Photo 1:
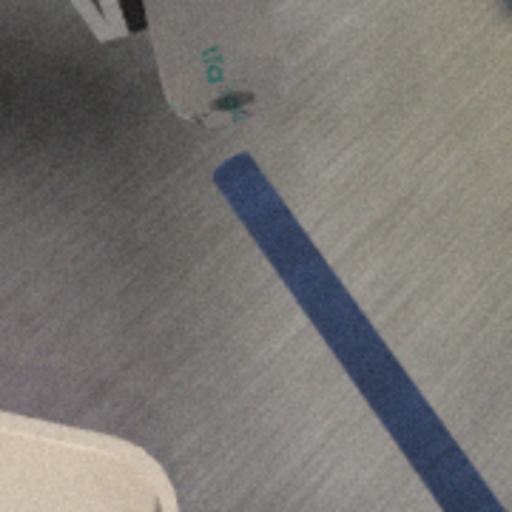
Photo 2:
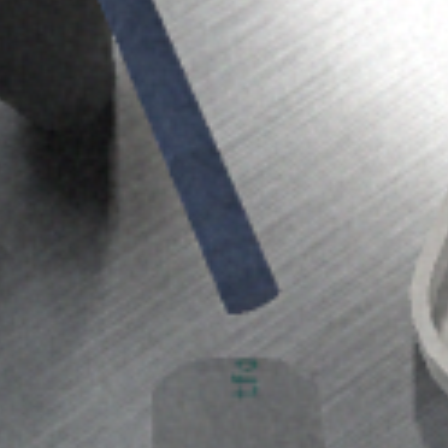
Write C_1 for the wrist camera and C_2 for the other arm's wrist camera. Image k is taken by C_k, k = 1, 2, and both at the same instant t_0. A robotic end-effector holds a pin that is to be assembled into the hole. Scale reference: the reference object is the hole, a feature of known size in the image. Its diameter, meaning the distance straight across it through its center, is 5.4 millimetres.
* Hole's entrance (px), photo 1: [231, 101]
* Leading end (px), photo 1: [230, 167]
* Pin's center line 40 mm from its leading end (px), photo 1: [441, 464]
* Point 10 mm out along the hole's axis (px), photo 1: [252, 181]
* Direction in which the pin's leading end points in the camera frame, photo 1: [-0.60, -0.74, 0.30]
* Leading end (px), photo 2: [253, 301]
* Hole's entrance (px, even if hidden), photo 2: [235, 382]
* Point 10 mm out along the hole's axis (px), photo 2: [230, 271]
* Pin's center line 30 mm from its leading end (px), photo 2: [136, 25]
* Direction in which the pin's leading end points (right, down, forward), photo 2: [0.34, 0.79, -0.51]
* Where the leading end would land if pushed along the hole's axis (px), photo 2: [257, 384]
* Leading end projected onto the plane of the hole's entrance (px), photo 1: [216, 108]
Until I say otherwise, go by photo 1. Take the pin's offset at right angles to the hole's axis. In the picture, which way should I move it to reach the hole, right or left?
right
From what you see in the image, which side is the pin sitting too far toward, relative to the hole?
The left
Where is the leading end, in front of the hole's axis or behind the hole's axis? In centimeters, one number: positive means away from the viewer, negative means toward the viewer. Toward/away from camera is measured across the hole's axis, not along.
0.08
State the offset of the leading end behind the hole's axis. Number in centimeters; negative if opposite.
0.08
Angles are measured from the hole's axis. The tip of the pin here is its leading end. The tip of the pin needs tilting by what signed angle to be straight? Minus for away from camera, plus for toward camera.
+4.3°
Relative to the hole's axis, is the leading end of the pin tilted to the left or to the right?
Left
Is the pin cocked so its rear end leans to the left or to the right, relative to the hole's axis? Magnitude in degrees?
Right, 19.4°
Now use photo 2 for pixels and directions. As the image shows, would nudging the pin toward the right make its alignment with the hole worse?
Yes
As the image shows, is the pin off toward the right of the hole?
Yes
